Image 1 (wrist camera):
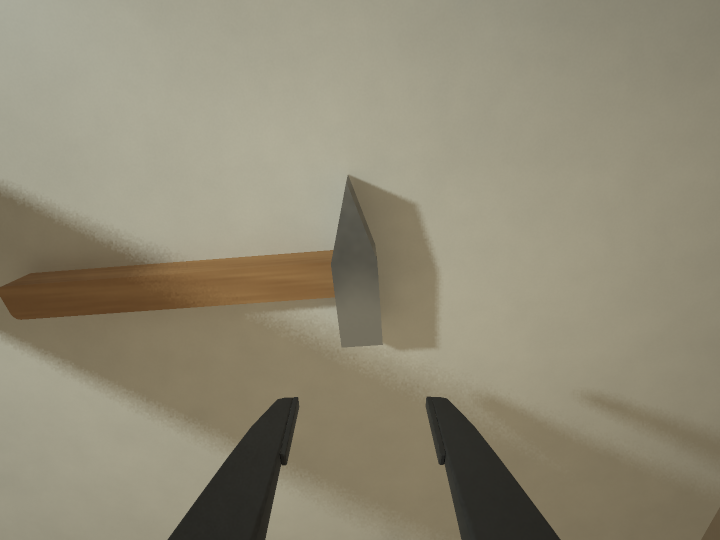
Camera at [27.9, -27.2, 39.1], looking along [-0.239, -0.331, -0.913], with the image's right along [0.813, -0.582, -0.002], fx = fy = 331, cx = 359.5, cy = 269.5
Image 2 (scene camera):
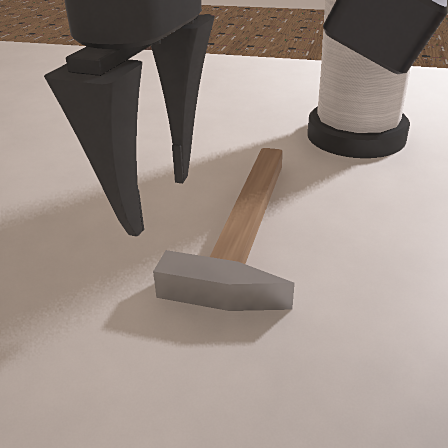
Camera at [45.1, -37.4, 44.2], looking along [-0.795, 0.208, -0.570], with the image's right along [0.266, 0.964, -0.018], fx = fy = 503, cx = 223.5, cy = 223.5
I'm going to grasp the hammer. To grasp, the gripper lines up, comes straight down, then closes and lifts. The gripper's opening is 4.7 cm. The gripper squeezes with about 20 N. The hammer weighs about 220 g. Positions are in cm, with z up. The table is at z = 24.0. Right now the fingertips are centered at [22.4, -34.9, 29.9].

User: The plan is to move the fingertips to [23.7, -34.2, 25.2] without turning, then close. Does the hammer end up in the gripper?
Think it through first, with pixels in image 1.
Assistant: Open fingertips: [325, 306] and [422, 305]
Their height above the table: 1.2 cm
Way in: clear.
The fingers overlap it by 0.8 cm from their tips.
Width at the pads: 2.1 cm
Once gripped, the pads press on it about 5° from head-on.
Weight: about 220 g
Center of mass: [334, 279], 1.7 cm horizontally from the middle of where it's gripped
The pads can hold that.
Answer: Yes.

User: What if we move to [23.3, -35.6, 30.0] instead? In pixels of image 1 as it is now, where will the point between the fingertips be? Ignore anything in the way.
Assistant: [392, 403]

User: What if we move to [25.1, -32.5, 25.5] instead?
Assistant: [378, 266]
